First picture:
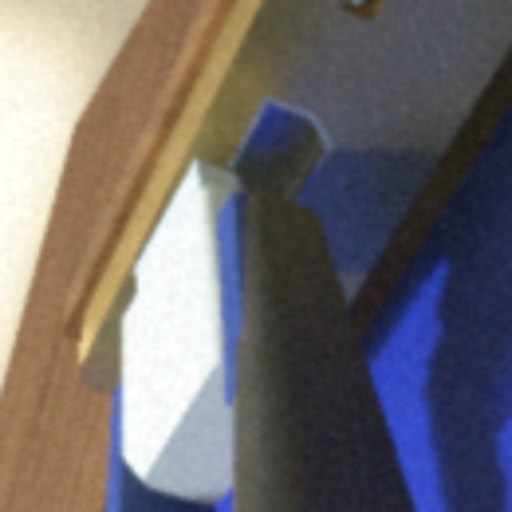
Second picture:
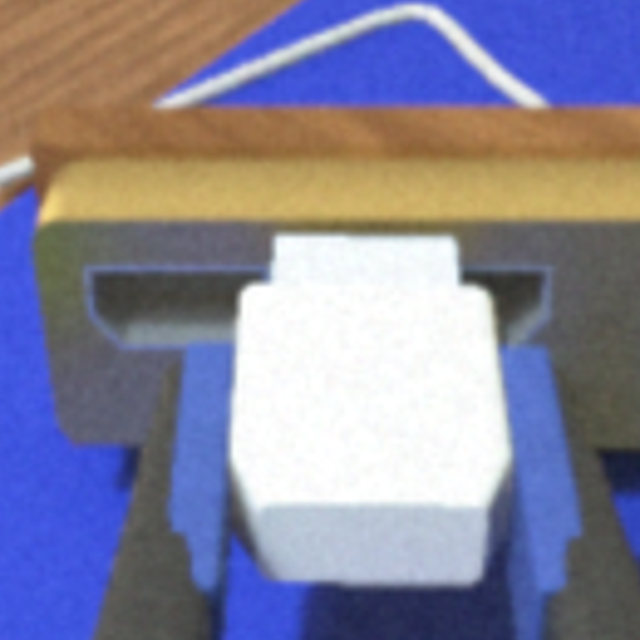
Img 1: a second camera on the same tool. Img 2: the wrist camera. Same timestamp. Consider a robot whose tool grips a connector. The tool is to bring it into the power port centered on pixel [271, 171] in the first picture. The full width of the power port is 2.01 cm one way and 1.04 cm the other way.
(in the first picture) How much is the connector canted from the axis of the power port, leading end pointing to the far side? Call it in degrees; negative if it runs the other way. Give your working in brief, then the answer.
Leading end at (198, 225)
30 mm back along its center line: (210, 363)
If it were straight, that would be at (197, 369)
The difference has a component of 4.7 px to the near side
At about 6.08 px/mm, that's 4.7 / 6.08 = 0.8 mm
Its back end leans asin(0.8 / 30) = 2° that way, so its leading end points to the far side
Final answer: 2

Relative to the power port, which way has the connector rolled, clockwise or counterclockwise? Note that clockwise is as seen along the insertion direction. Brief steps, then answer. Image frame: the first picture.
Across its leading end, its midline runs from (165, 213) to (229, 237)
Matched to the power port, that would run from (164, 214) to (230, 235)
So it's rolled about 3° clockwise
Final answer: clockwise

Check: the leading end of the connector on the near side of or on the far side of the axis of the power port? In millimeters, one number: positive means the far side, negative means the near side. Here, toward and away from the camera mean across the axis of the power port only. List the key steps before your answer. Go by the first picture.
The first picture: leading end at (198, 225), power port at (271, 171)
The second picture: leading end at (363, 273), power port at (457, 308)
Let g be the gap along the axis, d the offset away from the first picture's camera, and s the offset to the right in the first picture
s ≈ -10.6 mm
In the first picture it looks 6.8 mm out along the axis: 0.56 g + 0.83 d + 0.04 s = 6.8
In the second picture it looks -10.5 mm across the axis (right is positive): -0.92 d + 0.39 s = -10.5
Solving: g = 2.6 mm, d = 6.9 mm
Final answer: 6.9

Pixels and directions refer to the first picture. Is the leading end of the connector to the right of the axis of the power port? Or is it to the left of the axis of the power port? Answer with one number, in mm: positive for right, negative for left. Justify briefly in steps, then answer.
Leading end at (198, 225), power port at (271, 171)
Gap along the axis ≈ 2.8 mm
Pushed straight in, it lands at (198, 213)
Its miss has a component of 75.0 px left
Scale that way ≈ 7.06 px/mm
Offset = 75.0 / 7.06 = 10.6 mm
Final answer: -10.6

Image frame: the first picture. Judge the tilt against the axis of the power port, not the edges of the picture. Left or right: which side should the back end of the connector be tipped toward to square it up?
Left
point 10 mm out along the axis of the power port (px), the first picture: (274, 213)
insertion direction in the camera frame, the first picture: [0.00, -0.57, 0.82]
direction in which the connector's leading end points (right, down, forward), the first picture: [-0.05, -0.55, 0.83]
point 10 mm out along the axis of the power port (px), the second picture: (458, 359)
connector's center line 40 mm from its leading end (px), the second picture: (371, 522)
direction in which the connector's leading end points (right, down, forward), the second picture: [-0.01, -0.57, 0.82]
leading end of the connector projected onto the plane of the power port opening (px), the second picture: (363, 260)

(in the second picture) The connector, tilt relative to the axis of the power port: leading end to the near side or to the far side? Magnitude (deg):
near side, 2°

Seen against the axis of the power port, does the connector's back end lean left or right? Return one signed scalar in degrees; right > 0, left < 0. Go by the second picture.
3

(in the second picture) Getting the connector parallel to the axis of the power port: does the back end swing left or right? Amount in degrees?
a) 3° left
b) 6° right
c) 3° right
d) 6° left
a
